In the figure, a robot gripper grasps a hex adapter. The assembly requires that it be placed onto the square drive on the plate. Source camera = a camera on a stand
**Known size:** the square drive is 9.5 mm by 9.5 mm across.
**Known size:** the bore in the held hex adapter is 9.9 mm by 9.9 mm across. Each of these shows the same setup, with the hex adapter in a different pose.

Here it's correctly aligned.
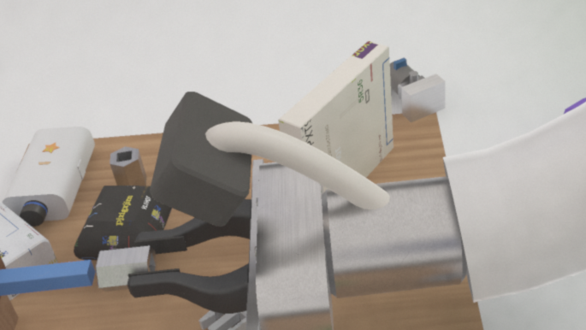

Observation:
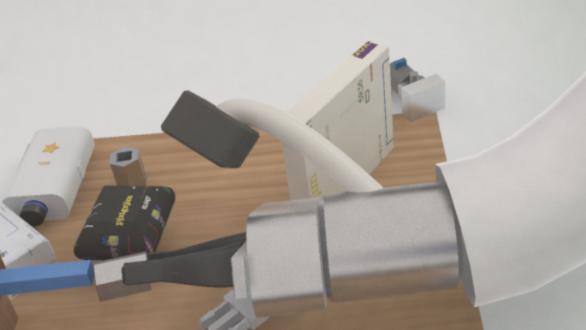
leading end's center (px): [97, 282]
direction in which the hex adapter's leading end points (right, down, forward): [-0.95, 0.17, -0.27]

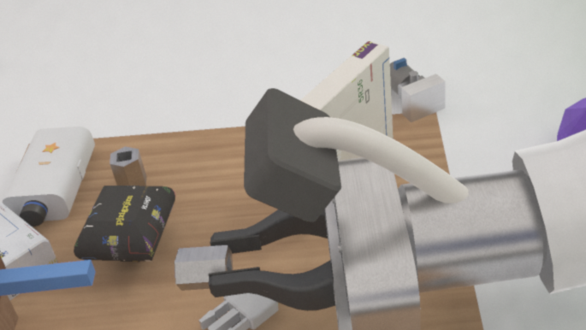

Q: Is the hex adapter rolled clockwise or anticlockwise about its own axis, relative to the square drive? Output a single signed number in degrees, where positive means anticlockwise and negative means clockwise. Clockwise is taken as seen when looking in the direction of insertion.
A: -7.8
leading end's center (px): [179, 269]
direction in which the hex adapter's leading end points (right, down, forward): [-1.00, 0.07, -0.01]

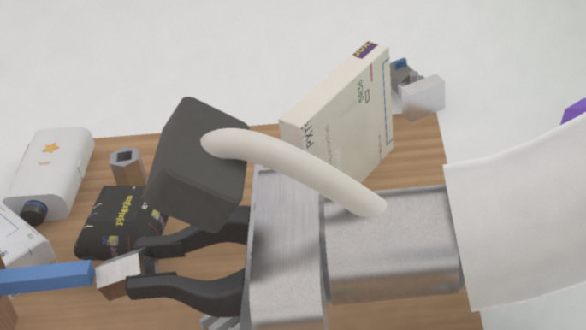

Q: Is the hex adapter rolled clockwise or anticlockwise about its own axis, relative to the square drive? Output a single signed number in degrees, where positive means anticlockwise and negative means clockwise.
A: +28.8
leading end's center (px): [106, 281]
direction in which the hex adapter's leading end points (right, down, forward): [-0.93, 0.34, 0.16]

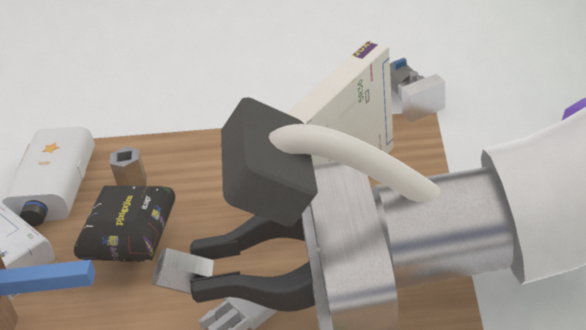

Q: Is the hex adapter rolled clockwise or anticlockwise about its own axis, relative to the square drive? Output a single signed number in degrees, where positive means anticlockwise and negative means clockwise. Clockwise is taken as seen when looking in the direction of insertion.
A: +5.9
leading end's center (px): [159, 266]
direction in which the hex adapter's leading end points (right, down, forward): [-0.86, -0.33, -0.39]

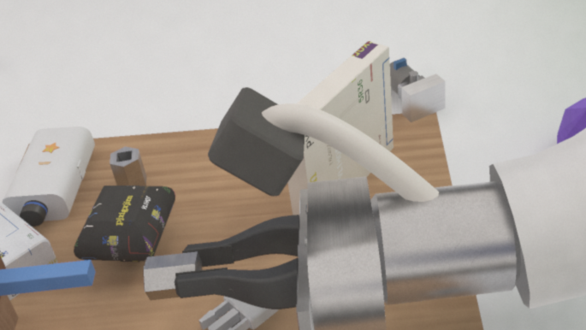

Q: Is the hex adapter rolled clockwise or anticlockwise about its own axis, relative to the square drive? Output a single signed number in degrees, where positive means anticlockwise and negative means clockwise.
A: -13.7
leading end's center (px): [148, 278]
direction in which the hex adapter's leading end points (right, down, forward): [-0.99, 0.10, -0.07]

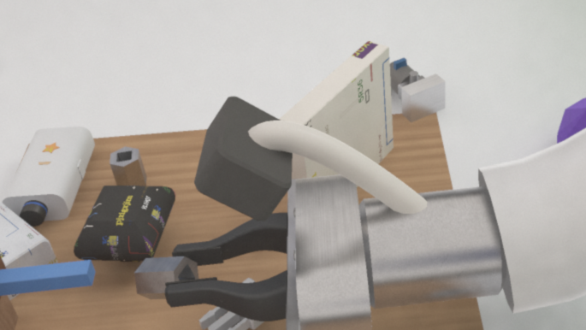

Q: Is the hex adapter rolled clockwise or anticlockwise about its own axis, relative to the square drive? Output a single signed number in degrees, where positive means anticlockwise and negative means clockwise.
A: -8.0
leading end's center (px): [147, 278]
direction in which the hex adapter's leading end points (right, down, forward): [-0.91, 0.12, 0.40]

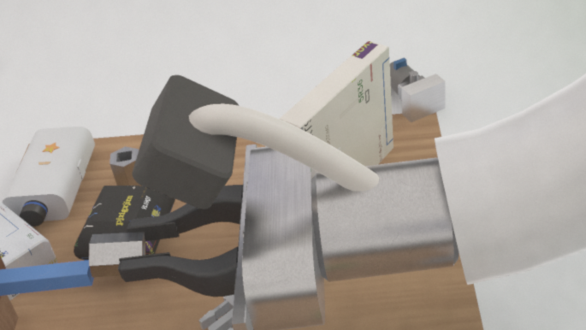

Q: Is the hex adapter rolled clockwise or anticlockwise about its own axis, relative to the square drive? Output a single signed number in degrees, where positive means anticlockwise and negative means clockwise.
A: -20.3
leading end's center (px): [91, 255]
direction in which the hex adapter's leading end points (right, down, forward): [-0.97, 0.02, -0.22]
